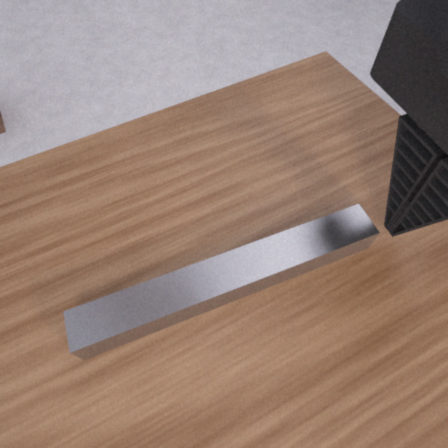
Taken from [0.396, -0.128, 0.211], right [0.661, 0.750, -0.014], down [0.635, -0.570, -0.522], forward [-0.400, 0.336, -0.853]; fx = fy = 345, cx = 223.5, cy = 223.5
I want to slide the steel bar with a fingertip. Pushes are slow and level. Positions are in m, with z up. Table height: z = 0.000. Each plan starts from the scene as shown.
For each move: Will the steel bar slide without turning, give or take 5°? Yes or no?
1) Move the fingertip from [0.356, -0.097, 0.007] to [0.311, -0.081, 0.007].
No
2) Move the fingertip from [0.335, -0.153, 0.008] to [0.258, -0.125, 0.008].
No
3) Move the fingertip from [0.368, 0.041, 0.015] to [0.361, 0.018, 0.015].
Yes
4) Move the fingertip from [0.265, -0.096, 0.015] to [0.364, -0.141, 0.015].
No
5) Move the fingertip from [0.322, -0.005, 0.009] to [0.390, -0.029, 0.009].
No
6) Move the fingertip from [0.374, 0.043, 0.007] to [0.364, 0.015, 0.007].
Yes
